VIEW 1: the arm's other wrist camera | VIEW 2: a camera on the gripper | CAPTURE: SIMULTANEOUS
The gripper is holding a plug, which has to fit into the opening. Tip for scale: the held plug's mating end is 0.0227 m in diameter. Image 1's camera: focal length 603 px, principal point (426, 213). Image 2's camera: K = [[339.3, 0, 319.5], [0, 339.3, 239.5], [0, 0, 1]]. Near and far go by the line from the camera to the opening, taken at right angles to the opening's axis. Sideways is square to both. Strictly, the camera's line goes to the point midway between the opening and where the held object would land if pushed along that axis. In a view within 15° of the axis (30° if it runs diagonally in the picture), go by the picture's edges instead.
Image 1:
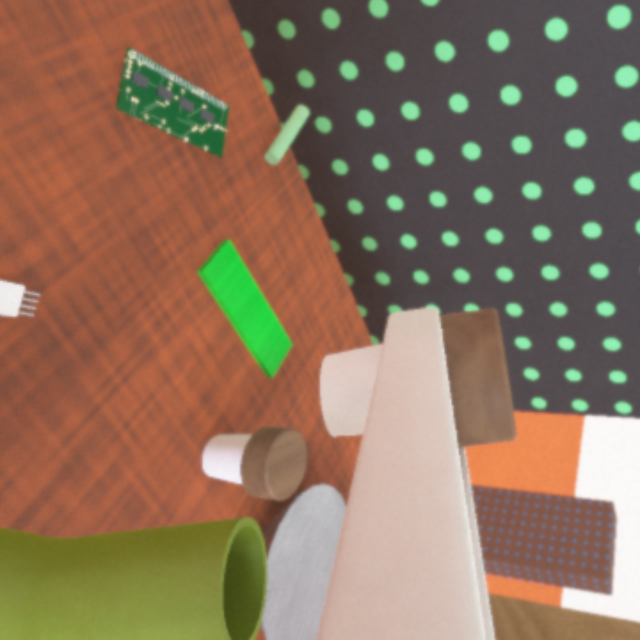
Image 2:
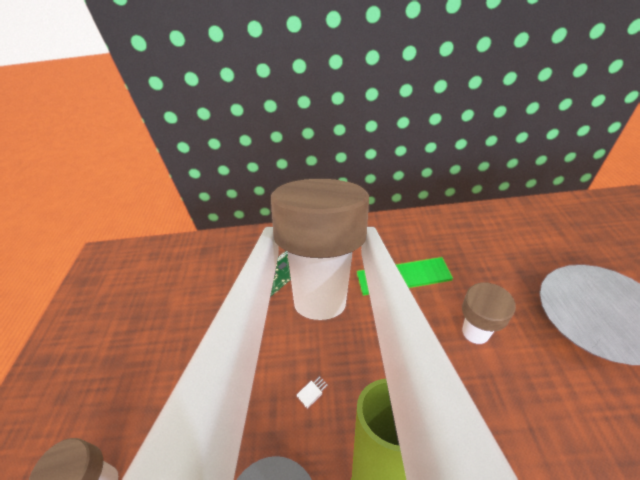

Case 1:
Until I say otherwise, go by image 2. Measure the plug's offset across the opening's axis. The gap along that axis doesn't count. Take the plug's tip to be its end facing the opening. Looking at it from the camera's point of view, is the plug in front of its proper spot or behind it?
behind
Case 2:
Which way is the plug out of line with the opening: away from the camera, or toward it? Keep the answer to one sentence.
It is out of line away from the camera.
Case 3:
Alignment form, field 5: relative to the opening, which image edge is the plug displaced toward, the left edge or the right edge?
Left edge
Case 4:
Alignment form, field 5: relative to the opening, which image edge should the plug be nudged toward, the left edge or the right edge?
Right edge
